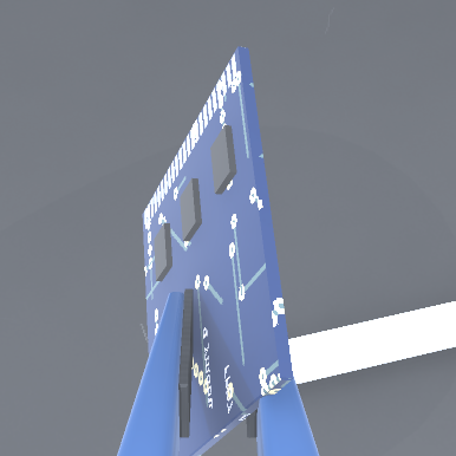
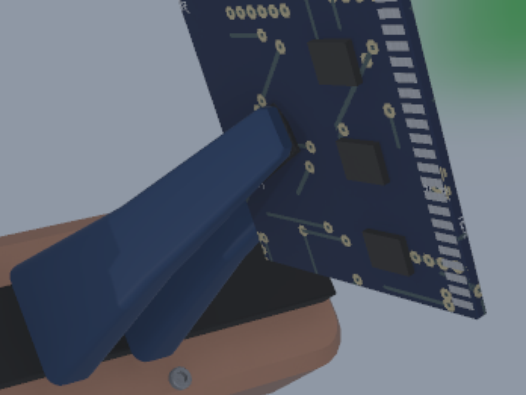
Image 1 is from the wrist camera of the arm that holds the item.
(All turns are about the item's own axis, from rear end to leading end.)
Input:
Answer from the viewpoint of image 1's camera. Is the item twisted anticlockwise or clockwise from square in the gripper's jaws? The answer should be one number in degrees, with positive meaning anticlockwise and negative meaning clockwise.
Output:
-20
